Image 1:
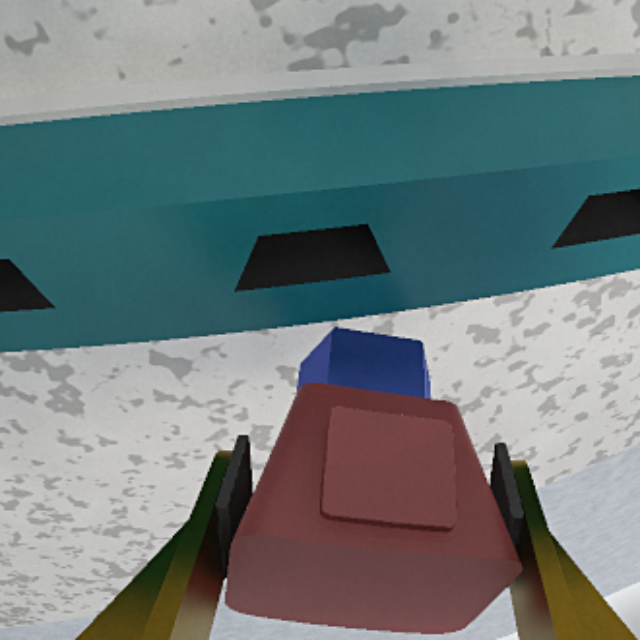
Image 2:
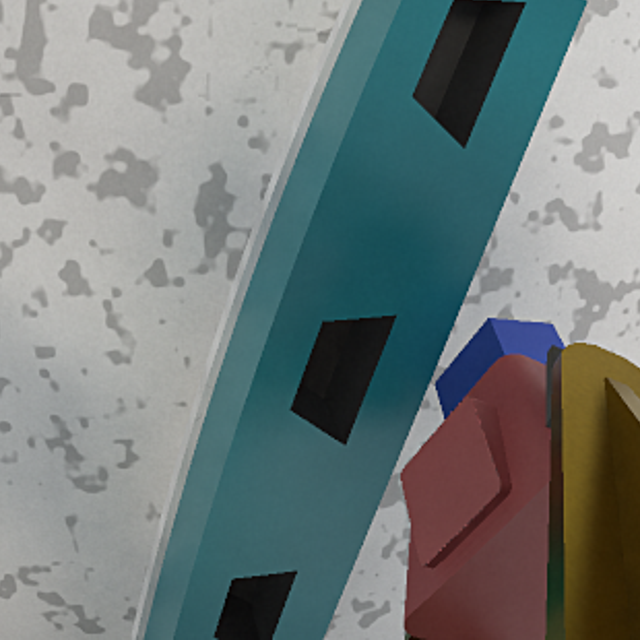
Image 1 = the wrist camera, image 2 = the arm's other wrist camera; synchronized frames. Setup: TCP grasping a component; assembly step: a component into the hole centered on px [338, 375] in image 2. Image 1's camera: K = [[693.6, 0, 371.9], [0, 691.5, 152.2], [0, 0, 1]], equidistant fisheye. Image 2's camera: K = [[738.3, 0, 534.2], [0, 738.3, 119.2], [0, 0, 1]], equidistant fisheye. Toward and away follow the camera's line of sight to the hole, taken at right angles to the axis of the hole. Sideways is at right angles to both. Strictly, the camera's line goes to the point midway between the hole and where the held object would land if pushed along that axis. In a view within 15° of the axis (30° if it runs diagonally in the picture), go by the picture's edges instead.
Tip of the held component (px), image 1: [372, 352]
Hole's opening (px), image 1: [313, 257]
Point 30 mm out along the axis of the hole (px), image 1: [355, 423]
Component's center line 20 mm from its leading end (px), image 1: [368, 446]
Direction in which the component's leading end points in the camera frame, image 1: [0.03, -0.53, 0.85]
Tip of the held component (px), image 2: [485, 360]
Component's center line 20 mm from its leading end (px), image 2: [517, 442]
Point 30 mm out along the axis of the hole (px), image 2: [394, 478]
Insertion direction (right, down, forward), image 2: [-0.46, -0.14, 0.88]
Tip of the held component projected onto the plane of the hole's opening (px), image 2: [478, 353]
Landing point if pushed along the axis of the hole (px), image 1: [368, 339]
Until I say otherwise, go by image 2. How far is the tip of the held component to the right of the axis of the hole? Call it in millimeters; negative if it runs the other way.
21.1
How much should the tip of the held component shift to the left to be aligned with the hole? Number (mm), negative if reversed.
21.1
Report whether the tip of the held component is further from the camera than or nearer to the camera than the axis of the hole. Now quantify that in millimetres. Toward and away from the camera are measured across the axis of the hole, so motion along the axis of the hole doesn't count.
12.3 mm further
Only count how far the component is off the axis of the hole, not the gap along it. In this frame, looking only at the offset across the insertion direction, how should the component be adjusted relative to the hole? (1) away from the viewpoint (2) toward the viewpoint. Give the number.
2
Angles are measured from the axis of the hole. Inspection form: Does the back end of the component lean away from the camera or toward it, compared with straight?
The back end leans 6° away from the camera.
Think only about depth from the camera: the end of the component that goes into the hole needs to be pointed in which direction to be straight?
Away from the camera
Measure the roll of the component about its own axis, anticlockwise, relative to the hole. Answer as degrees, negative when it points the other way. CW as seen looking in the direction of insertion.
-9
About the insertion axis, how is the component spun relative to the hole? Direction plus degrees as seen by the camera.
CW 9°
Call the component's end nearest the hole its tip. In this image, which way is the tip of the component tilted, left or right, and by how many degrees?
Right, 14 degrees
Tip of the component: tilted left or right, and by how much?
Right by 14°
